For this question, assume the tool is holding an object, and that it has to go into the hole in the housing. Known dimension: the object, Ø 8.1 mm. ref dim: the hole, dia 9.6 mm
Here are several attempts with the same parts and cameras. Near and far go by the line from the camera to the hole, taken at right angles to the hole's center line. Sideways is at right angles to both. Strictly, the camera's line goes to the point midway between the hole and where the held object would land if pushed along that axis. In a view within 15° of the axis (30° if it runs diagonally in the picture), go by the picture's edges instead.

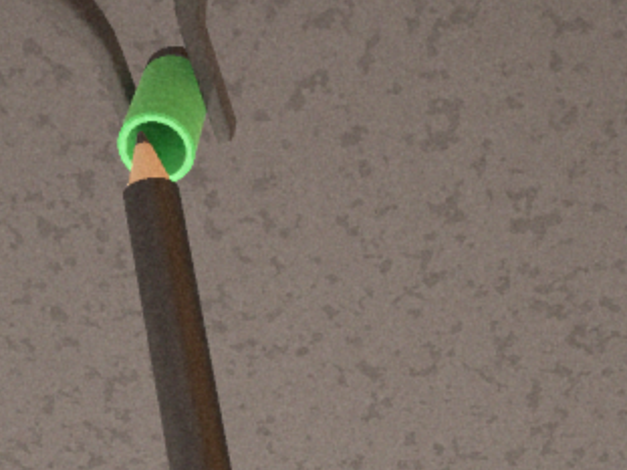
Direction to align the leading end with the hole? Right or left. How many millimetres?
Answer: Right, 3.0 mm

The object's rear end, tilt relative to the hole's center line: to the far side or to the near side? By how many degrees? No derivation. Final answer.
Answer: Far side, 24 degrees

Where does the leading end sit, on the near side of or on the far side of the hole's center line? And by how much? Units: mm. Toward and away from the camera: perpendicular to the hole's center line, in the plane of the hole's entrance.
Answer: Near side, 6.0 mm

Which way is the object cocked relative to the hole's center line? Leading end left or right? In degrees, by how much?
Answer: Left, 25 degrees
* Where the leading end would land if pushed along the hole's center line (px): (148, 109)
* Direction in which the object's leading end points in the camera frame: [-0.20, -0.95, 0.25]
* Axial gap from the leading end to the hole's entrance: 7.5 mm

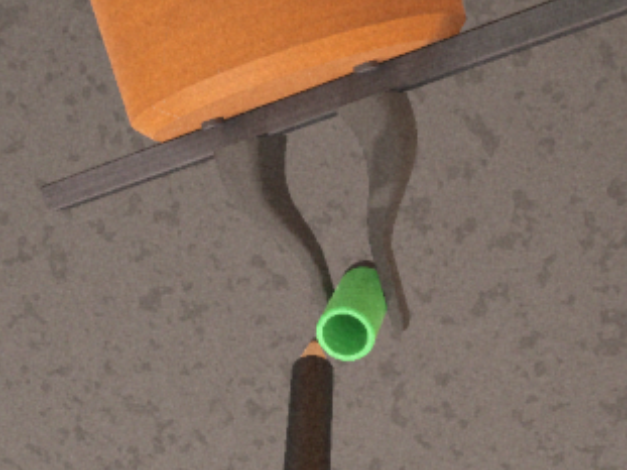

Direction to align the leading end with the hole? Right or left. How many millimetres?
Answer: Right, 5.1 mm

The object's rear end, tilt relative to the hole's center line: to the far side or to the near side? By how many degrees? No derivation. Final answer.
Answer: Far side, 7 degrees

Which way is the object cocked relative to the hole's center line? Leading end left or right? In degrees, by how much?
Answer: Left, 15 degrees
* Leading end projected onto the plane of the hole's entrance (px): (321, 325)
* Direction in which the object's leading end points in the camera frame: [0.04, -0.70, 0.71]
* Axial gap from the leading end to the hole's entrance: 5.9 mm

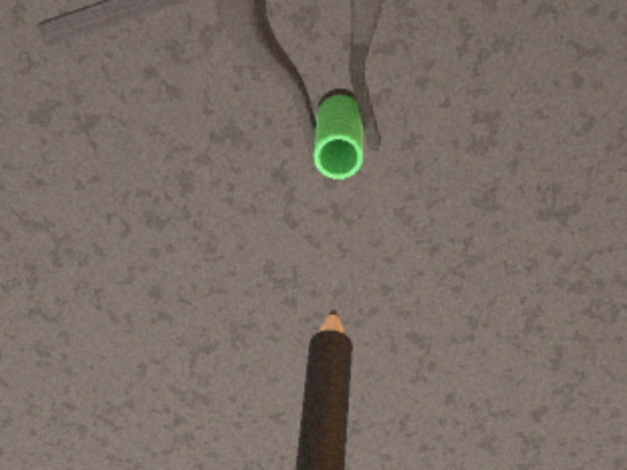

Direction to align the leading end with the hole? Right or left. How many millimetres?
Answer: Left, 0.3 mm

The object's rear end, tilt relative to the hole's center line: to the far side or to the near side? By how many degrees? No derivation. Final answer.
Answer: Far side, 4 degrees

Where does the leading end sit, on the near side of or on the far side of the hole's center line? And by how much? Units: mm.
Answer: Near side, 3.0 mm

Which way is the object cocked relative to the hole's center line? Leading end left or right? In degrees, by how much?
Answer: Right, 2 degrees
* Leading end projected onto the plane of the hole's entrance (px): (339, 146)
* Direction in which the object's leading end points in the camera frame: [0.08, -0.75, 0.66]
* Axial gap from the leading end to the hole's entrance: 65.5 mm

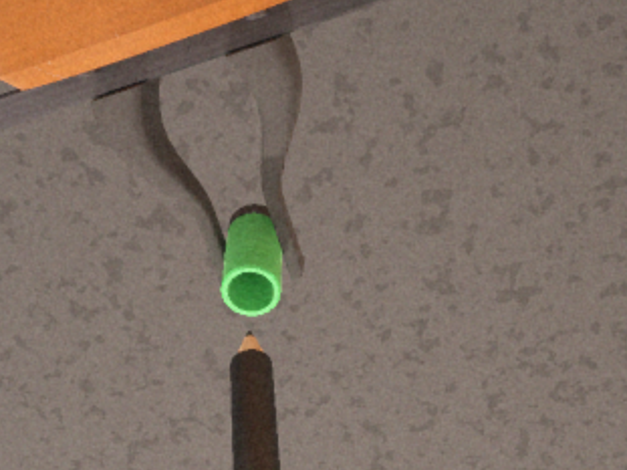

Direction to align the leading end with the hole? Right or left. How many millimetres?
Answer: Left, 0.3 mm

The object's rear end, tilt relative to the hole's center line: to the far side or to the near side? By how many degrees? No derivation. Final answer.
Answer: Far side, 3 degrees

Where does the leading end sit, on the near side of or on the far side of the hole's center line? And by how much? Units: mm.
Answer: Far side, 3.6 mm

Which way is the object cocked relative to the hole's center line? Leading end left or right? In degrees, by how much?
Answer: Left, 5 degrees
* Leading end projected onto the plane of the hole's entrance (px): (251, 306)
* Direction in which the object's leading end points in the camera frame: [-0.08, -0.71, 0.70]
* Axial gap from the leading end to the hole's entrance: 8.8 mm

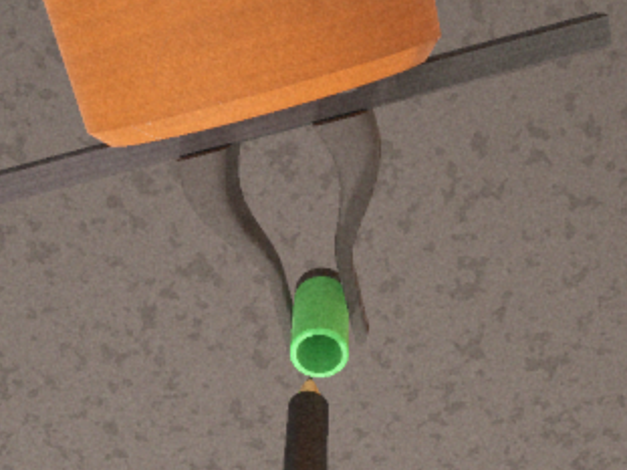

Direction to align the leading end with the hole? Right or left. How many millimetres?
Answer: Right, 1.6 mm

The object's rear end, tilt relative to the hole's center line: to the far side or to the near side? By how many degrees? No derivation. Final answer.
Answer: 0 degrees

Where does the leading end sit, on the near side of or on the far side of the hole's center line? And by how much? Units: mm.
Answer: Far side, 5.0 mm

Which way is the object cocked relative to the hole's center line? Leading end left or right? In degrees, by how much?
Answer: 0 degrees
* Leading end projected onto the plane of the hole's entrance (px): (310, 373)
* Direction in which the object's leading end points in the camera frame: [0.04, -0.63, 0.78]
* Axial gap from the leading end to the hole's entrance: 1.6 mm

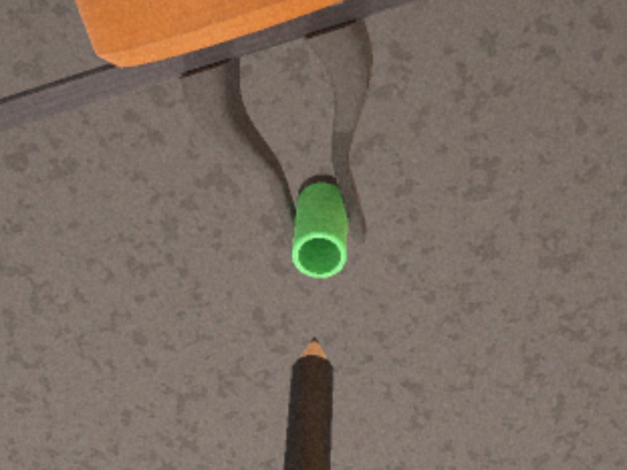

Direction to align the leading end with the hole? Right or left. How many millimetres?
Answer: 0.0 mm

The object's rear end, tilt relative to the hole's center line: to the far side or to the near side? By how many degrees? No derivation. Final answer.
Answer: 0 degrees

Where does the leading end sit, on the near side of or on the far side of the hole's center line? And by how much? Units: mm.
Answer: 0.0 mm

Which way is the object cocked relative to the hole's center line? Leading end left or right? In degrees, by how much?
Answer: 0 degrees
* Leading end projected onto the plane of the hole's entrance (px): (319, 256)
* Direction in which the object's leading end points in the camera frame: [0.04, -0.70, 0.71]
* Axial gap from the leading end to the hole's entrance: 28.9 mm

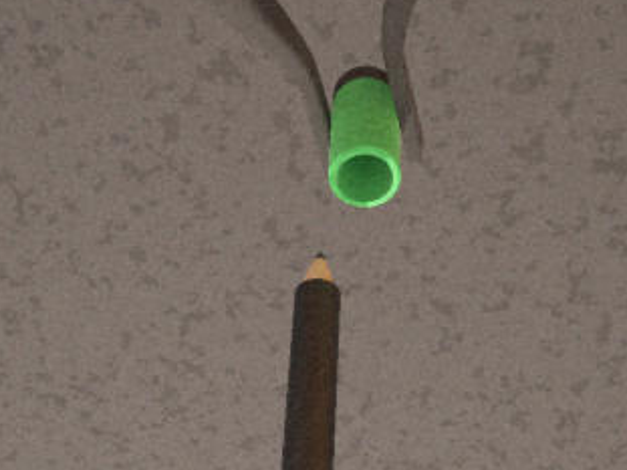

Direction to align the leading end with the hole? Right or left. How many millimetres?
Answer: Right, 7.2 mm

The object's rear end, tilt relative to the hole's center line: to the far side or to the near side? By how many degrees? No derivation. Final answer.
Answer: Far side, 6 degrees

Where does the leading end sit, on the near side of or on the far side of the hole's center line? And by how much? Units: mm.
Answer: Far side, 16.0 mm

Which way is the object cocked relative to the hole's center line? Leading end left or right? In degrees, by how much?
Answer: 0 degrees
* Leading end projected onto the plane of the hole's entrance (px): (320, 252)
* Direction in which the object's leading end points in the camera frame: [0.05, -0.83, 0.55]
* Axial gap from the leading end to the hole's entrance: 0.2 mm

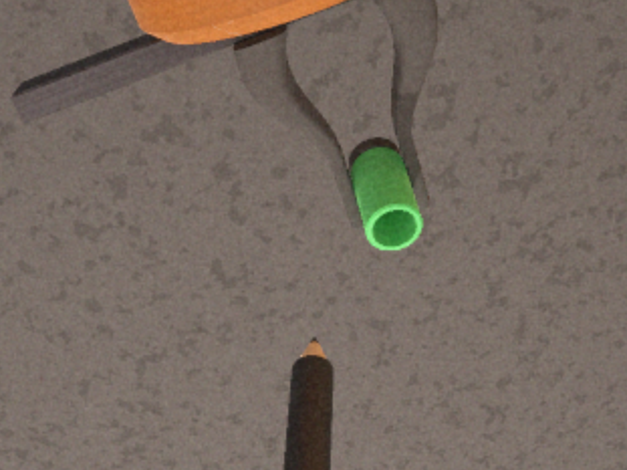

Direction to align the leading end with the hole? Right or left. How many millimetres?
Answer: Right, 21.0 mm

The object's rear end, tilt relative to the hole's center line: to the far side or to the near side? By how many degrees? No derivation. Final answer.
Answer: Near side, 7 degrees

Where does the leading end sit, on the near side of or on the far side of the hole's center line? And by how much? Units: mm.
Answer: Far side, 3.6 mm

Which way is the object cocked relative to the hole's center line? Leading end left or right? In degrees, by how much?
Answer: Right, 8 degrees
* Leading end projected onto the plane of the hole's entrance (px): (301, 266)
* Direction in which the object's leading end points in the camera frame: [0.04, -0.70, 0.71]
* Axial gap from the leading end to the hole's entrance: 22.5 mm
